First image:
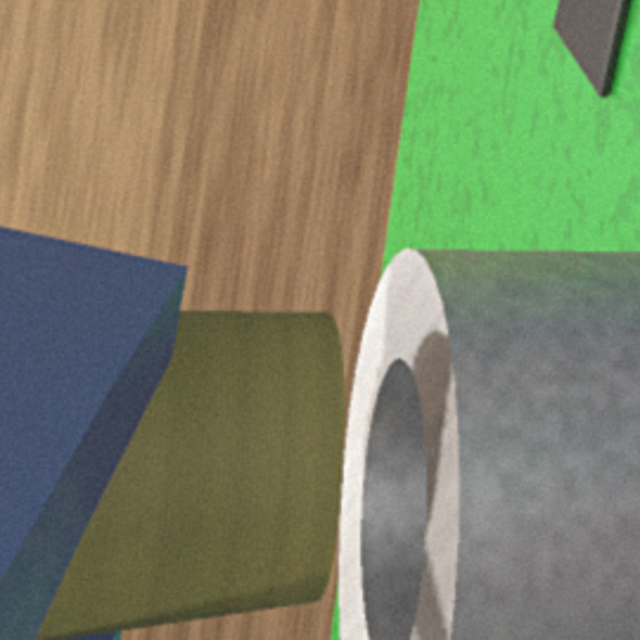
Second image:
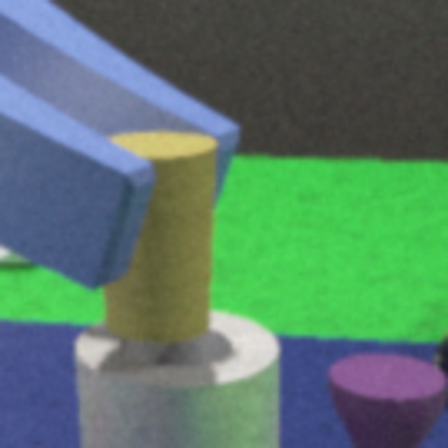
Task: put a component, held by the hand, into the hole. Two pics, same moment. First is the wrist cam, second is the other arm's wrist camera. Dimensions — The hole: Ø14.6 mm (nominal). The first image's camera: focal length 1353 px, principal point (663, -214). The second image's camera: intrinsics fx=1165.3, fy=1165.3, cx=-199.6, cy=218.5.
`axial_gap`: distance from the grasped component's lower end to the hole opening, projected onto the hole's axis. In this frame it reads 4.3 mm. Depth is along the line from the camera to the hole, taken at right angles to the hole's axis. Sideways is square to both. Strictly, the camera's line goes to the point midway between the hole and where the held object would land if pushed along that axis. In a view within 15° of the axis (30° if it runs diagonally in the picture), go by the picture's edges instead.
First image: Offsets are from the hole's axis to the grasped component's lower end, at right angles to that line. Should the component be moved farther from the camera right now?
Yes
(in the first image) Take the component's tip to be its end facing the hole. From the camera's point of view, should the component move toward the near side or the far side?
Toward the far side.
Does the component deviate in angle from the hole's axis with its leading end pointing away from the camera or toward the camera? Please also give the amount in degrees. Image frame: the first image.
1° toward
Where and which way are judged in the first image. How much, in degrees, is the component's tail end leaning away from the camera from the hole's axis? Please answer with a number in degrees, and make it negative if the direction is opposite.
+1
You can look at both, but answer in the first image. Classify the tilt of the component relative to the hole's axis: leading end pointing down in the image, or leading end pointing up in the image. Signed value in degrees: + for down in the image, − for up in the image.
-1
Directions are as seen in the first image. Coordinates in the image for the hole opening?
(391, 508)
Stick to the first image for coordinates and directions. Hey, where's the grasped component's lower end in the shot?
(320, 450)
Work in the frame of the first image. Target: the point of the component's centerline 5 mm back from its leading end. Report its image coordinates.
(217, 458)
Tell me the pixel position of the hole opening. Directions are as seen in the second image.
(174, 344)
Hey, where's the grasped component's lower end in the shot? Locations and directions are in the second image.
(157, 324)
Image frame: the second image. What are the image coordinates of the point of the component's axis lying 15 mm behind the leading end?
(155, 214)
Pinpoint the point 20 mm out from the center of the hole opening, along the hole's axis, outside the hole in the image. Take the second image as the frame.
(170, 202)
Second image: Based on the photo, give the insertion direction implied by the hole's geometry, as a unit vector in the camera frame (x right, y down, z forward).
[0.12, 0.95, 0.28]
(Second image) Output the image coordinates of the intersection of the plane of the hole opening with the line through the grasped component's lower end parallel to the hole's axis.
(158, 354)
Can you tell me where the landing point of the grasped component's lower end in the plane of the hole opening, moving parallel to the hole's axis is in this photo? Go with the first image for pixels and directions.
(405, 447)
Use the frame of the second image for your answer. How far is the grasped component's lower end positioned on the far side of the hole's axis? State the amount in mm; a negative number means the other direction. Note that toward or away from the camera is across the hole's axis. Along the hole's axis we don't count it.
-3.2
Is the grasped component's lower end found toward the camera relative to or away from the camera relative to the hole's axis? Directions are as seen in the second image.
Toward
